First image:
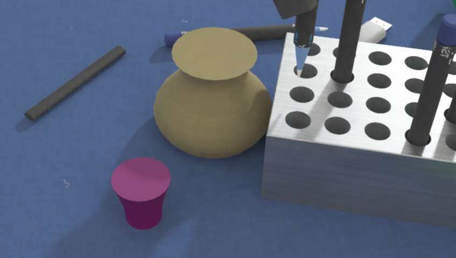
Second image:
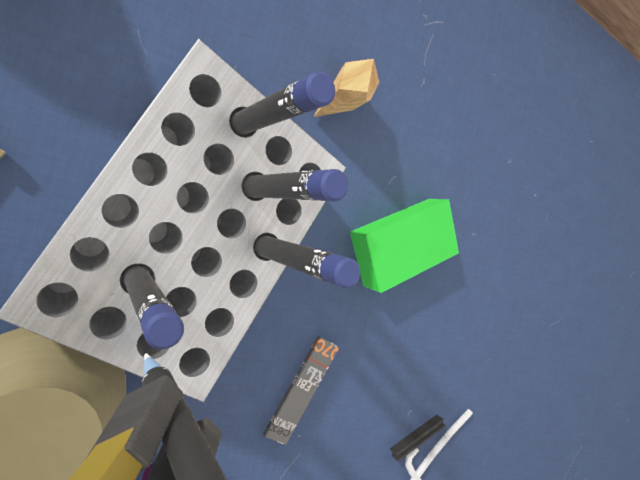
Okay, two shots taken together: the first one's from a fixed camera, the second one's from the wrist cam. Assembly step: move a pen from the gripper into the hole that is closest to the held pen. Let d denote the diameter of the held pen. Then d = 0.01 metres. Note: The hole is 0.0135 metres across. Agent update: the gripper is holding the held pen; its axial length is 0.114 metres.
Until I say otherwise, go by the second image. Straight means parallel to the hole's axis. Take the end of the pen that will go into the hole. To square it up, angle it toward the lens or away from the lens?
Away from the lens

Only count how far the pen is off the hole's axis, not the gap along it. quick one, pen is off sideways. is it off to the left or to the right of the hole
to the left

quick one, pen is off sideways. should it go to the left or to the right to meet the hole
to the right

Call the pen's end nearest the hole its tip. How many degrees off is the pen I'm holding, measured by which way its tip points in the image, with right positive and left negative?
-2°
